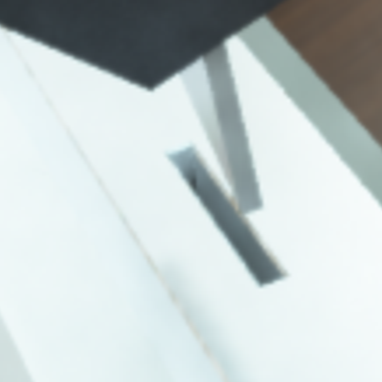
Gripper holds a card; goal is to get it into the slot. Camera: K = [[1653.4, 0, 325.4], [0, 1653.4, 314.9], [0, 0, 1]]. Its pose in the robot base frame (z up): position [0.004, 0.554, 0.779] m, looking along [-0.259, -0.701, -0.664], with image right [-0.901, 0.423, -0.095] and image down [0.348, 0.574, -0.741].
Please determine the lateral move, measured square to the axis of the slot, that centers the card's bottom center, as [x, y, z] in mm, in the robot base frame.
[0.2, -1.4, 0.0]
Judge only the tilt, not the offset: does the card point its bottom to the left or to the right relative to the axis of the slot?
right
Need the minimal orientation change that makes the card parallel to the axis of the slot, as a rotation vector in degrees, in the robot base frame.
[6, -5, 0]
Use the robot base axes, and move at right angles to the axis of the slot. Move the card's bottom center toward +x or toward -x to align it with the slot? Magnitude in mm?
0.2 mm +x
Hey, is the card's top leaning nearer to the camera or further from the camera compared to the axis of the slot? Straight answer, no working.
nearer
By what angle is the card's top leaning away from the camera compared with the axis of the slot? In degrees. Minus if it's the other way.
-7
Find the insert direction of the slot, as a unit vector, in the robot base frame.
[0.00, 0.00, -1.00]
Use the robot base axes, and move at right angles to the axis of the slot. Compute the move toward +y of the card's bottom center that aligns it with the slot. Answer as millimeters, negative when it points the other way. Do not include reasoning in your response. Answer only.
-1.4
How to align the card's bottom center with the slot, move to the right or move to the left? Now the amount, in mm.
0.6 mm left
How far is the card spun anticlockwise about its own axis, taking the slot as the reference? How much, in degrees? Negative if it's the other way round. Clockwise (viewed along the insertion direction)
-7
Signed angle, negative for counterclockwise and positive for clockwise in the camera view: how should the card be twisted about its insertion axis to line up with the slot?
-7°
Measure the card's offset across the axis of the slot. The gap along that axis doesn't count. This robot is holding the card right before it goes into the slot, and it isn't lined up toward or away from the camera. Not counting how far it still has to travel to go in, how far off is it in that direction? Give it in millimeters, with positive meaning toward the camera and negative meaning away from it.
+1.3 mm
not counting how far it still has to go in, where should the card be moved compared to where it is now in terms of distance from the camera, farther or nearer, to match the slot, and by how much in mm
farther, 1.3 mm
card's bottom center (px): [215, 129]
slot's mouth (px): [223, 210]
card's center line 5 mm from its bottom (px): [205, 89]
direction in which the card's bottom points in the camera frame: [0.13, 0.65, 0.75]
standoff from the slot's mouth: 10.4 mm
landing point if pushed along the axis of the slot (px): [230, 217]
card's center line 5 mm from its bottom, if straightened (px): [207, 85]
